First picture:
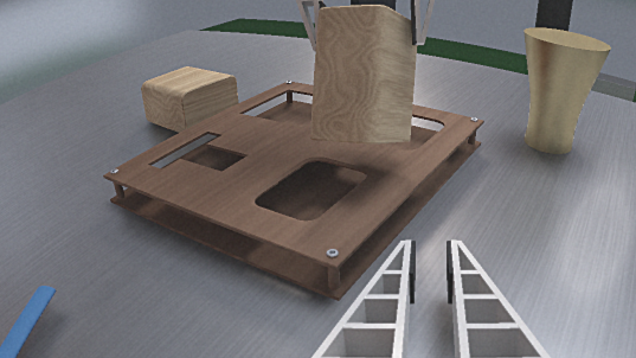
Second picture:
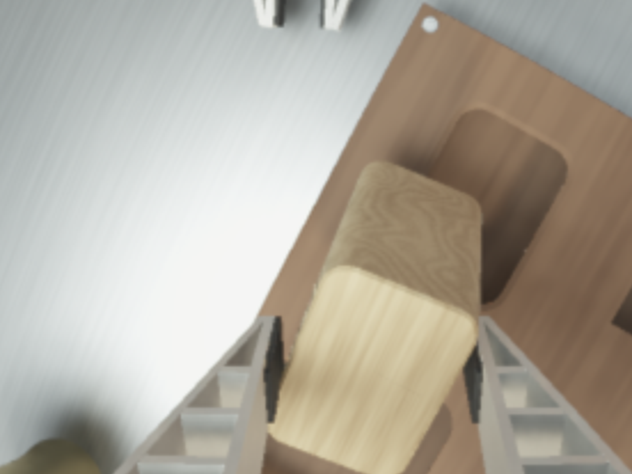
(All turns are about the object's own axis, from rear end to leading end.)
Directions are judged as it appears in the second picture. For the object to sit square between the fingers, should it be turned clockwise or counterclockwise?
Counterclockwise
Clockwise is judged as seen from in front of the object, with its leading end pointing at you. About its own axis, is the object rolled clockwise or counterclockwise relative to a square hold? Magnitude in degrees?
Counterclockwise, 21.1°
